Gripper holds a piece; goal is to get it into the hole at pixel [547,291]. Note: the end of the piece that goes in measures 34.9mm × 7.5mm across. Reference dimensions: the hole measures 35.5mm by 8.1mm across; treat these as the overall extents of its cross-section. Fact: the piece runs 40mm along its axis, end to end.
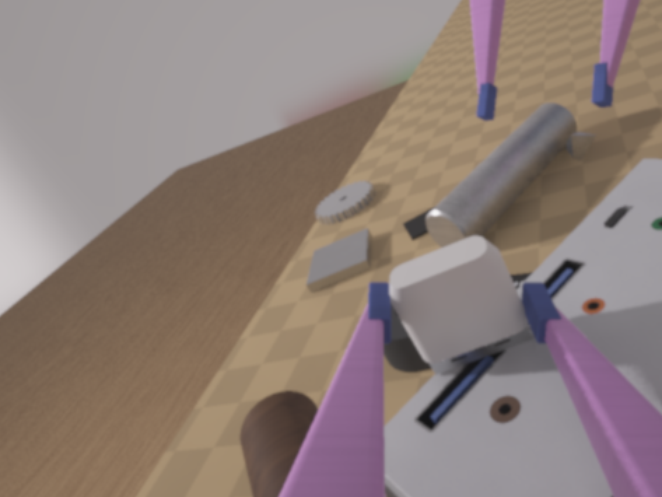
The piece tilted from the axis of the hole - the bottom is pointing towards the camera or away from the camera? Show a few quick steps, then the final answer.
Bottom at (481, 349)
30 mm back along its center line: (449, 285)
If it were straight, that would be at (446, 280)
The difference has a component of 5.7 px towards the camera
At about 1.76 px/mm, that's 5.7 / 1.76 = 3.2 mm
Its back end leans asin(3.2 / 30) = 6° that way, so its bottom points away from the camera
Answer: Away

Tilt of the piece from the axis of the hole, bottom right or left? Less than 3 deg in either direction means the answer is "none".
none

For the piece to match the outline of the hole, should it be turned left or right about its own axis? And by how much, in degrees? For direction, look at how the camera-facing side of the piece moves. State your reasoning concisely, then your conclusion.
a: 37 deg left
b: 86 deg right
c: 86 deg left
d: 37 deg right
Across its bottom, its midline runs from (434, 366) to (530, 331)
Matched to the hole, that would run from (448, 388) to (512, 313)
So it's rolled about 37° left
Answer: d

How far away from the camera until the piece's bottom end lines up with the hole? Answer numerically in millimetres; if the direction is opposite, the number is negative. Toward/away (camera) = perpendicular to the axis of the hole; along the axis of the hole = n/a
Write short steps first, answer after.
Bottom at (481, 349), hole at (547, 291)
Gap along the axis ≈ 0.8 mm
Pushed straight in, it lands at (482, 351)
Its miss has a component of 28.9 px towards the camera
Scale that way ≈ 1.89 px/mm
Offset = 28.9 / 1.89 = 15.3 mm
Answer: 15.3

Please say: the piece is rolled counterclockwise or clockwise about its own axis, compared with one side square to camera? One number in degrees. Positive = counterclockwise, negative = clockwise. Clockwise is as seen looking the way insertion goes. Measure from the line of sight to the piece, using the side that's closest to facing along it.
-9

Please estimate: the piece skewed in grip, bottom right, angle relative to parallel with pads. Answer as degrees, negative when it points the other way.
25

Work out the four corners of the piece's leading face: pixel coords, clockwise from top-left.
(432, 358), (527, 323), (533, 339), (435, 375)

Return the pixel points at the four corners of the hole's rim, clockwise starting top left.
(566, 259), (584, 263), (525, 328), (508, 321)

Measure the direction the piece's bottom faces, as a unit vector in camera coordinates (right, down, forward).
[0.42, 0.81, 0.41]

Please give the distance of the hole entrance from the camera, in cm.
21.7 cm
